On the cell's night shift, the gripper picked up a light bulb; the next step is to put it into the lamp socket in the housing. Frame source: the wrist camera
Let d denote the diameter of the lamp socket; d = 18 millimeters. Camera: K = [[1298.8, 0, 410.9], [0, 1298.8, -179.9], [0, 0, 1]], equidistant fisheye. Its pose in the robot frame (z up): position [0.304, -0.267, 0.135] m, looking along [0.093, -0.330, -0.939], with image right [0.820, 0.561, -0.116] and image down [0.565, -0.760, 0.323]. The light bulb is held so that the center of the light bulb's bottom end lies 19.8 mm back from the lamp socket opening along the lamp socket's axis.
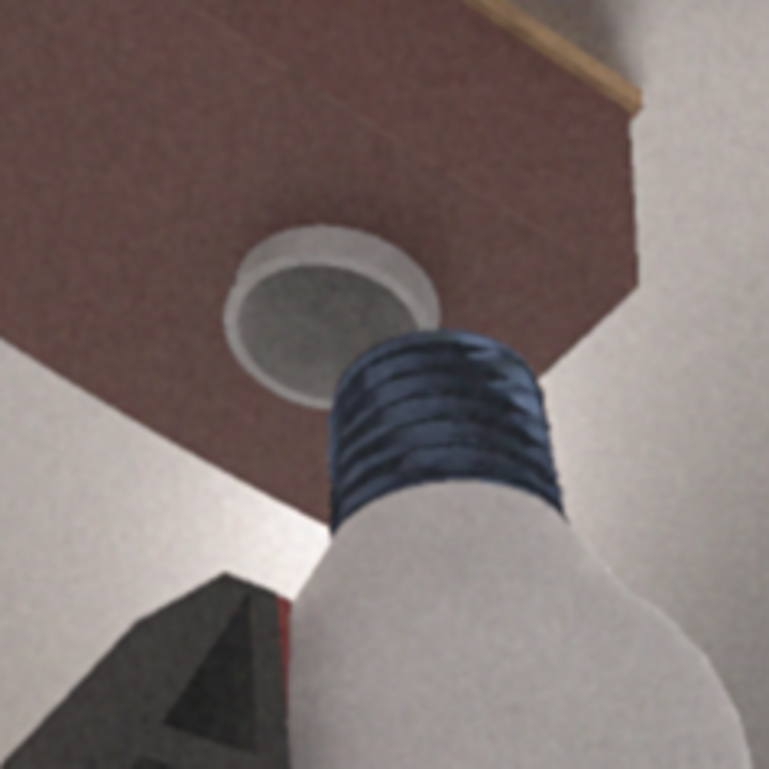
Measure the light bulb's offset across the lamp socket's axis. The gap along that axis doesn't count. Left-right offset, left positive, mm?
-10 mm
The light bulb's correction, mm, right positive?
-10 mm
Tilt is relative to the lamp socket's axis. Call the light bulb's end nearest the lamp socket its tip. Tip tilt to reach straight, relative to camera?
4° toward the camera.
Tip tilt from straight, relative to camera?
4° away from the camera.
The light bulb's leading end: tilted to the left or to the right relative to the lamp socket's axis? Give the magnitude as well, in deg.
9 degrees left
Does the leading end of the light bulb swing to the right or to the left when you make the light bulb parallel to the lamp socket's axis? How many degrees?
9 degrees right
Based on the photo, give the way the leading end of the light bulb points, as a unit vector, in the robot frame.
[-0.11, -0.12, -0.99]
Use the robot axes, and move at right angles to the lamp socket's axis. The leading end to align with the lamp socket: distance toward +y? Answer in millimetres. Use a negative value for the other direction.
-17
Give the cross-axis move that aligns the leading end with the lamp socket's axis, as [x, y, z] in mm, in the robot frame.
[-3.6, -16.5, 0.0]
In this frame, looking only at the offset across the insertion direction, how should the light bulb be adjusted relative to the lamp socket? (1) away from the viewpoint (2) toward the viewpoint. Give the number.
1
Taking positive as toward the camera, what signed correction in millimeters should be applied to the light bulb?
-13 mm
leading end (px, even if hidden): (436, 403)
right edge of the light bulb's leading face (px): (532, 410)
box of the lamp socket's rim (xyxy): [238, 264, 421, 401]
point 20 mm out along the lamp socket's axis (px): (289, 486)
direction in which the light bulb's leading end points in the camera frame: [-0.04, -0.29, 0.96]
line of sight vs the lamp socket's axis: 43 degrees
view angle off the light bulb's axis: 43 degrees
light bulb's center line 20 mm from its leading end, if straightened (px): (405, 603)
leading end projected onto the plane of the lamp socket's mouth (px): (458, 252)
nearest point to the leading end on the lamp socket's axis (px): (289, 484)
